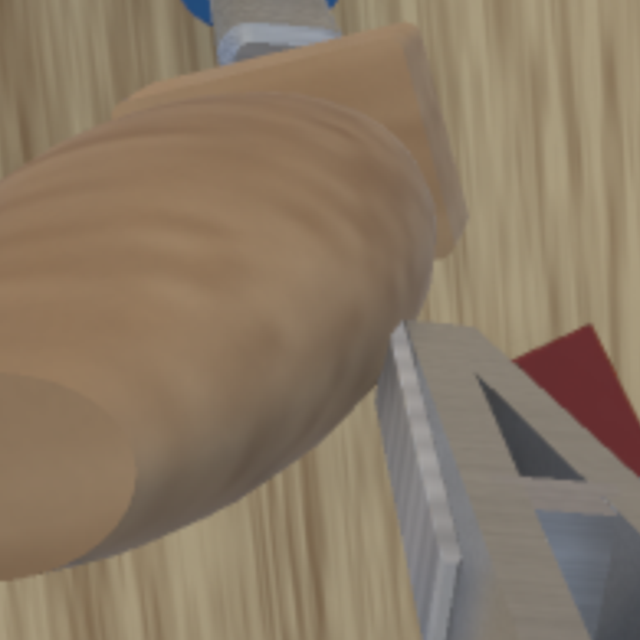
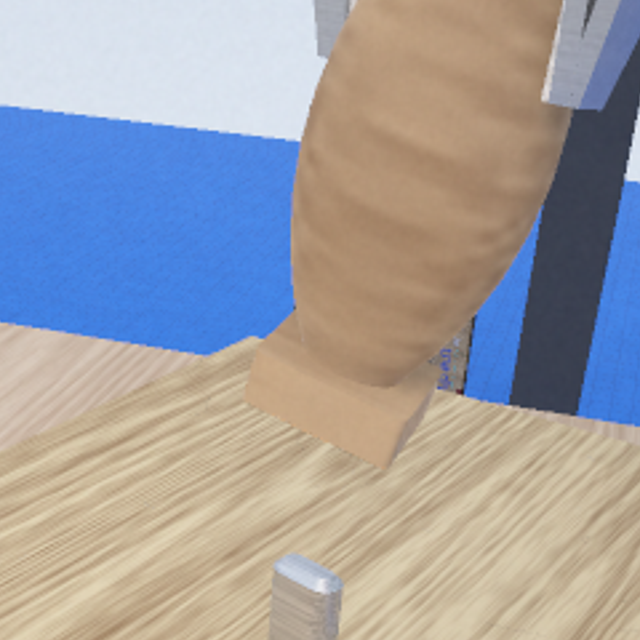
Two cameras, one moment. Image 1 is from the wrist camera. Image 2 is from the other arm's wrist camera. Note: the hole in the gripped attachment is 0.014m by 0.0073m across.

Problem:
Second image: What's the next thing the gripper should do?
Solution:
Swing the gripped attachment's rear end 12 degrees to the left and 11 degrees away from the viewer, pivoting on its leading end. Roll it 21 degrees clockwise, as seen from its rear end. Move the gripped attachment 1.6 mm to the left and 2.0 mm toward the viewer. Then guide it straight on.

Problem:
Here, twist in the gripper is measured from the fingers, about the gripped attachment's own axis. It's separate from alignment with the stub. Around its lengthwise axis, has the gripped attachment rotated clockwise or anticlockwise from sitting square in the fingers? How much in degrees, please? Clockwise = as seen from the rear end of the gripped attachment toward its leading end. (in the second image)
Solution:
Anticlockwise, 21 degrees

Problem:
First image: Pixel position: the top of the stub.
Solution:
(285, 61)

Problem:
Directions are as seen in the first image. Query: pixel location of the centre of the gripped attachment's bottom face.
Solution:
(303, 154)

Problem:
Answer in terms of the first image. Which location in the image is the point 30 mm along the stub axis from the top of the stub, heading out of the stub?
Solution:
(308, 134)

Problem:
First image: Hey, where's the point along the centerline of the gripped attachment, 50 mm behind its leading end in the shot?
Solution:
(134, 325)

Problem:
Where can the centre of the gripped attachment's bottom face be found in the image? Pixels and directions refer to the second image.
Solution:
(333, 409)

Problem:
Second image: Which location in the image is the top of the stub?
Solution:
(309, 565)

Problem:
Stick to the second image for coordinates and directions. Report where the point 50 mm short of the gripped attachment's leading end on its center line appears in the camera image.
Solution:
(444, 103)

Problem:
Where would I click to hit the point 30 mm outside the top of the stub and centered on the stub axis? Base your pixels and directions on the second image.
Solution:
(324, 397)

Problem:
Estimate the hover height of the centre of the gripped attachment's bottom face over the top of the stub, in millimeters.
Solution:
27.4 mm

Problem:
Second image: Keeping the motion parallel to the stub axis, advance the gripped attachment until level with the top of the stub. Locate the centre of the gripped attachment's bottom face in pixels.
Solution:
(319, 561)

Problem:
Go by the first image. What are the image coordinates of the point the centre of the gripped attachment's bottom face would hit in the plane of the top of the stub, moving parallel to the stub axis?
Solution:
(283, 85)

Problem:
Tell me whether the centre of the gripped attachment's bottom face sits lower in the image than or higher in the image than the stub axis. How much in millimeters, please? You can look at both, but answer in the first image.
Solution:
Lower, 2.5 mm

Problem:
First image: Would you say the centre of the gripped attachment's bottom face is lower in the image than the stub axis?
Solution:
Yes
